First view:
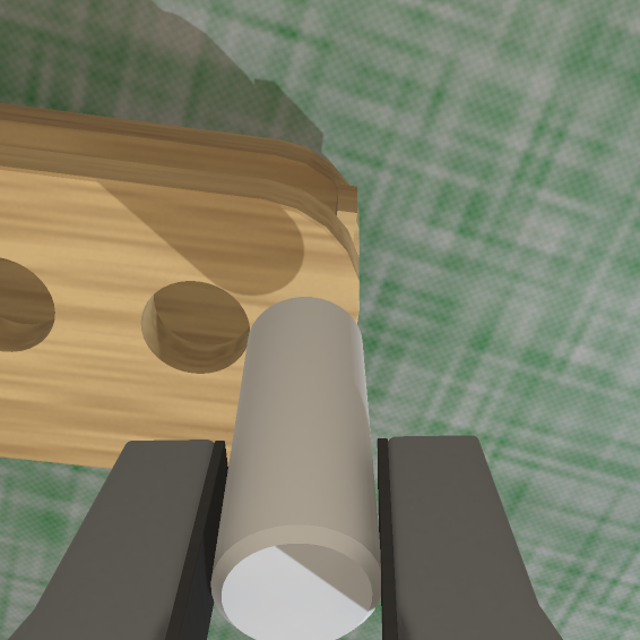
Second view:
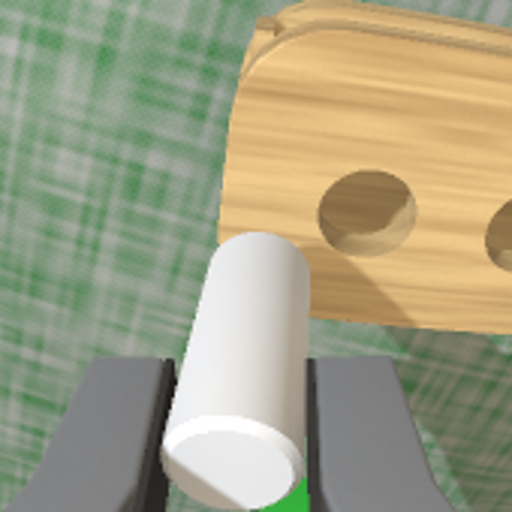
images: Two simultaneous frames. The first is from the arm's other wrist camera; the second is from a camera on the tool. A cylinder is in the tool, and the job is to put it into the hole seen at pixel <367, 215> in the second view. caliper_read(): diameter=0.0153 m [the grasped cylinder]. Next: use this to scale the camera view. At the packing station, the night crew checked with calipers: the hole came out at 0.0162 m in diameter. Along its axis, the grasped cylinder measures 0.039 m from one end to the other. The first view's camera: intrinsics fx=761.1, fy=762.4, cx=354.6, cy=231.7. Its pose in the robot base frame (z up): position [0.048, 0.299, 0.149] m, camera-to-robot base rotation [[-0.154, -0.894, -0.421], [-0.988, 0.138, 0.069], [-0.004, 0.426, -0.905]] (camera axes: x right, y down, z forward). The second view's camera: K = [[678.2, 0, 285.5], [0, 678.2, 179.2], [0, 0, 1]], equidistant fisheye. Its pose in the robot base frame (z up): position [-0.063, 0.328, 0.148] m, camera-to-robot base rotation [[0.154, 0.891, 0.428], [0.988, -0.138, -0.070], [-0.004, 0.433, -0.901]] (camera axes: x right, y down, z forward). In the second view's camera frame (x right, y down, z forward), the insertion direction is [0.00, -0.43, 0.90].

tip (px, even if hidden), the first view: x=305, y=341
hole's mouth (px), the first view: x=195, y=328
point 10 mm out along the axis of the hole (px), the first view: x=181, y=368
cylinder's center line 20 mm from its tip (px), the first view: x=302, y=444
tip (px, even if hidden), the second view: x=260, y=272
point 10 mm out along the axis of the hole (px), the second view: x=374, y=247
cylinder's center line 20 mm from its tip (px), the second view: x=247, y=357
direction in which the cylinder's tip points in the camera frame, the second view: [0.05, -0.42, 0.91]
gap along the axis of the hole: 10.1 mm
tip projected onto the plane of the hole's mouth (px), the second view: x=262, y=238
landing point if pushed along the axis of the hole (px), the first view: x=309, y=303
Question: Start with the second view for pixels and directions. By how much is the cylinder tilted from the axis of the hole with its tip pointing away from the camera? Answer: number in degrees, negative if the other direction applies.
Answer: 1
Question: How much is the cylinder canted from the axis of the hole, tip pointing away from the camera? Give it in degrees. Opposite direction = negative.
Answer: 1
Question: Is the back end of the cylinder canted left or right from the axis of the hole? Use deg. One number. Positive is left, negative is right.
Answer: 2
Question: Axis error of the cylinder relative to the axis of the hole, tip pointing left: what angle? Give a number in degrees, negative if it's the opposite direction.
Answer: -2
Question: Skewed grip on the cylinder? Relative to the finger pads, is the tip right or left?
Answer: right
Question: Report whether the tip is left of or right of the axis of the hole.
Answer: left
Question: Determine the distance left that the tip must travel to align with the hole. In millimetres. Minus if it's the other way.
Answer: -17.4
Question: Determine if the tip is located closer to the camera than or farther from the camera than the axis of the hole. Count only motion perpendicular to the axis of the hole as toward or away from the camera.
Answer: farther
